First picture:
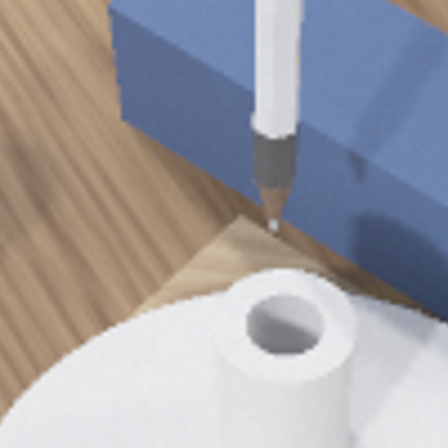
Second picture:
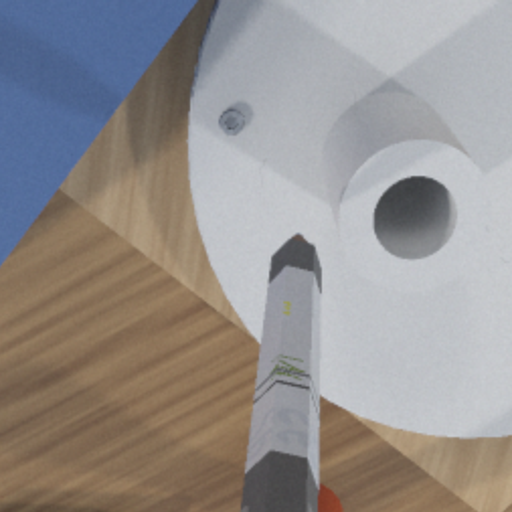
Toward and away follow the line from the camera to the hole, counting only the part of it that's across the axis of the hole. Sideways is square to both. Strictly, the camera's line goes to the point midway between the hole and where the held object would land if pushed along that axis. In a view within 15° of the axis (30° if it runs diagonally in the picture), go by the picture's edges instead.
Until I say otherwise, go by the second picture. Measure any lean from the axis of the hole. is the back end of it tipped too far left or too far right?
left
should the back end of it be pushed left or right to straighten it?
right
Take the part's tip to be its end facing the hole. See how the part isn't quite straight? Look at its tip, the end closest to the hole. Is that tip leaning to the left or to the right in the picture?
Right
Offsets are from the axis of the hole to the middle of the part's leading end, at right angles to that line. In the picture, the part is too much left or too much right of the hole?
Too much left
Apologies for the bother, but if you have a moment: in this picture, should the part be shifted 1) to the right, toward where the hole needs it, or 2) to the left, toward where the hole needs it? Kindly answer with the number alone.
1
